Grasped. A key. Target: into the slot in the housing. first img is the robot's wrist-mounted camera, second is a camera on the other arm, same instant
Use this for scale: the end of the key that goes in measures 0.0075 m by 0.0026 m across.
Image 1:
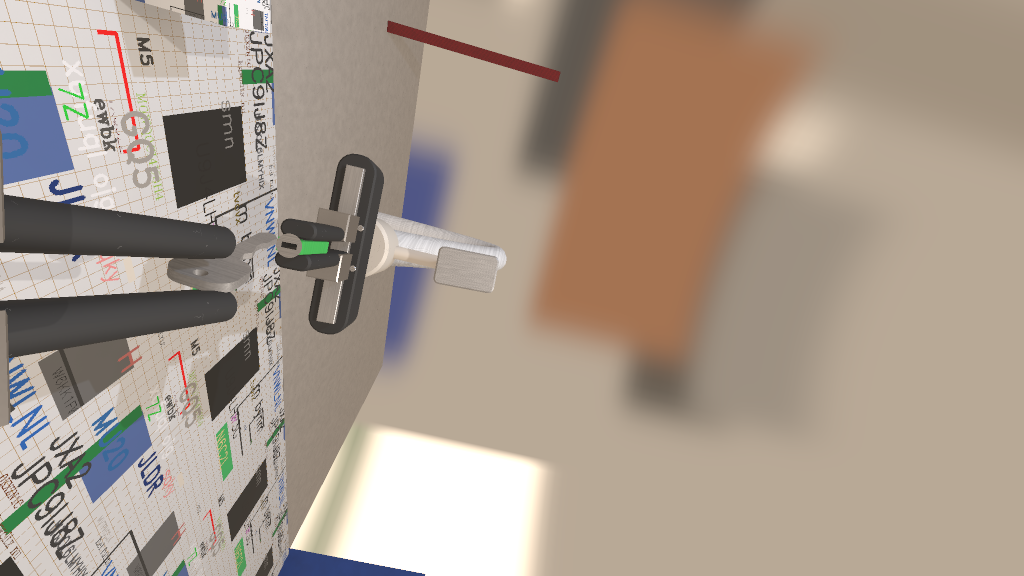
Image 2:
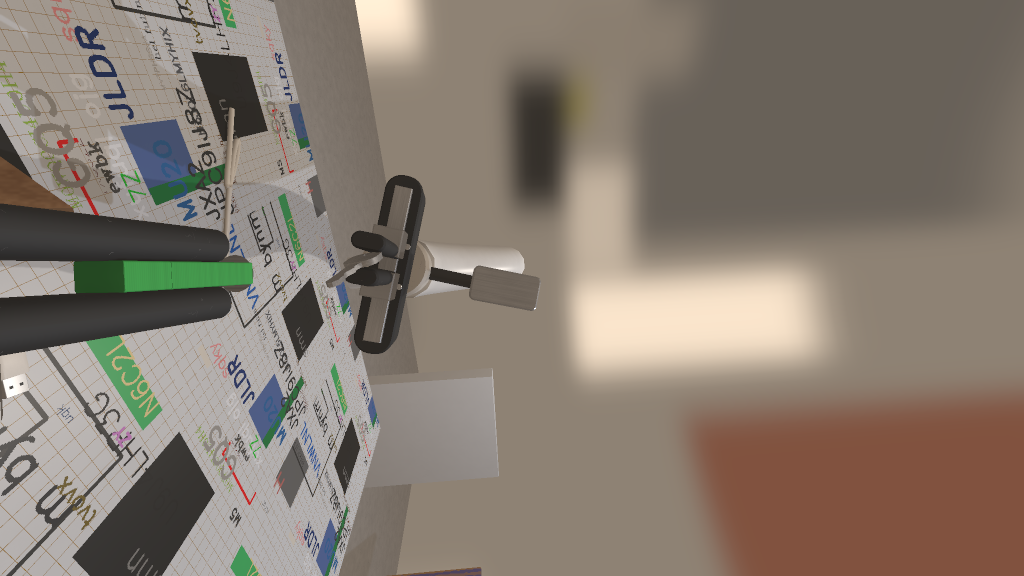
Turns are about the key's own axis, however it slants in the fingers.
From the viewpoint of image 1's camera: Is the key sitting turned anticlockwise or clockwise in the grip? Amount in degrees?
22.3° clockwise
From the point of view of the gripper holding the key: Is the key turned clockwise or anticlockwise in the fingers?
Clockwise
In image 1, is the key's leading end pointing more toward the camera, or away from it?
Away
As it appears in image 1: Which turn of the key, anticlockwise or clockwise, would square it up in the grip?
Anticlockwise
